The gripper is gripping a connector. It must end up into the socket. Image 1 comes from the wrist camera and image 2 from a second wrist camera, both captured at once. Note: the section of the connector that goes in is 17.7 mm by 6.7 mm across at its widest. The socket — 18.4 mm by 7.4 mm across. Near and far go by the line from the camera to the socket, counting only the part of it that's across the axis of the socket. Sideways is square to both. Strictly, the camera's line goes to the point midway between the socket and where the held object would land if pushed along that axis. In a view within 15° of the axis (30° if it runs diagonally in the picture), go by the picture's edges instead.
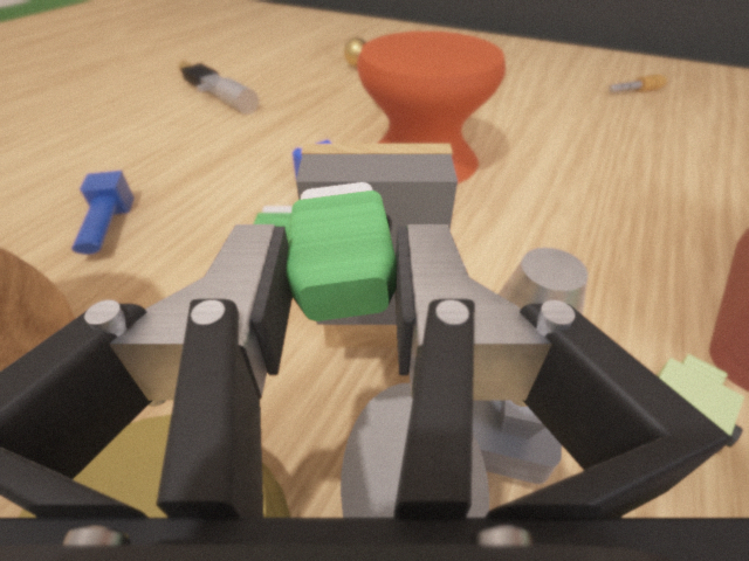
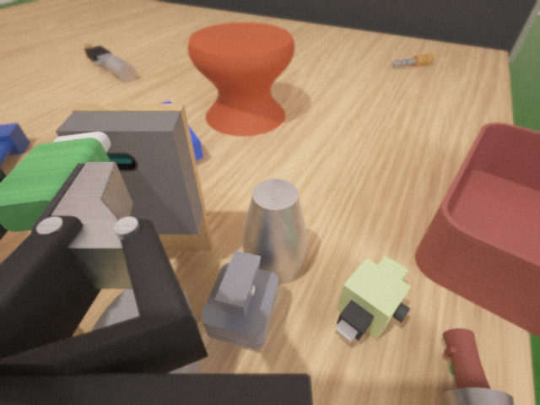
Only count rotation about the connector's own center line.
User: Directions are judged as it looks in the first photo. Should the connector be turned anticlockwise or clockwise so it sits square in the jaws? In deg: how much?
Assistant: Clockwise, 5°

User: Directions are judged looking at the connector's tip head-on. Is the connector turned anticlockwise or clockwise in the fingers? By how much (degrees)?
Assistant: Clockwise, 5°

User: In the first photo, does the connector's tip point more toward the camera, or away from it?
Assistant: Away
